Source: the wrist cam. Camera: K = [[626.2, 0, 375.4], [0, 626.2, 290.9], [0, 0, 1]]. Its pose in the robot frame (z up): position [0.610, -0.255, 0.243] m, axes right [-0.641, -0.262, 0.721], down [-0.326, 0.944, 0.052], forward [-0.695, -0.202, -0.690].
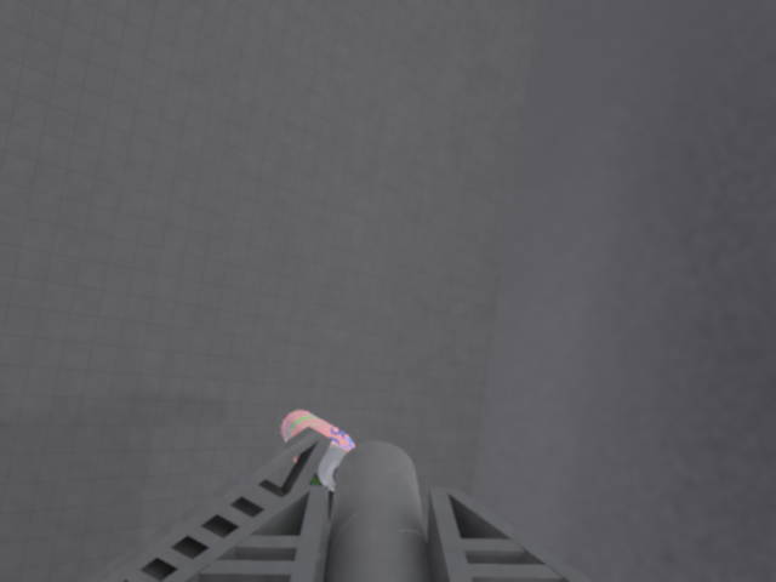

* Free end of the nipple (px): [342, 475]
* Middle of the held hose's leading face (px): [376, 477]
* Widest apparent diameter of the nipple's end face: 34 px
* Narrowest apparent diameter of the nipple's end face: 32 px
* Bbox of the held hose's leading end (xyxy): [336, 440, 415, 514]
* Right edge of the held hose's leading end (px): [415, 479]
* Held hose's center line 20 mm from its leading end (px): [377, 550]
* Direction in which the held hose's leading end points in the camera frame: [-0.01, -0.17, 0.98]
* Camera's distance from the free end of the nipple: 10.6 cm
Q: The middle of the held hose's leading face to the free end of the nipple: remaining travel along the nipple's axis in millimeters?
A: Hard to tell when looking along the axis: probably 0 to 8 mm. A look from the side would settle it.
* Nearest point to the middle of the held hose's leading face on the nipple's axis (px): [344, 477]
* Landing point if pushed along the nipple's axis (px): [373, 475]
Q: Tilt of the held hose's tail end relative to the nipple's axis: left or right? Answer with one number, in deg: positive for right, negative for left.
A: -10
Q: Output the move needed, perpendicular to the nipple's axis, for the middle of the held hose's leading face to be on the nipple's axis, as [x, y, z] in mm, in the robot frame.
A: [3.9, 1.2, -3.0]
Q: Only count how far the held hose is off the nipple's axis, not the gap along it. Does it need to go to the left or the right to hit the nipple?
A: left
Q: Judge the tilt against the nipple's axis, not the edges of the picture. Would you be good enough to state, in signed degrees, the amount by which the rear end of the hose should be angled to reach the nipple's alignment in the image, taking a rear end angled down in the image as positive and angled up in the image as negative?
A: -18°
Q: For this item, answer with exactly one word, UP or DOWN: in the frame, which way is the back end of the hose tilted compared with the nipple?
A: DOWN
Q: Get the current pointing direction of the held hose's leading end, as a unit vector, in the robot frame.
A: [-0.62, -0.36, -0.69]
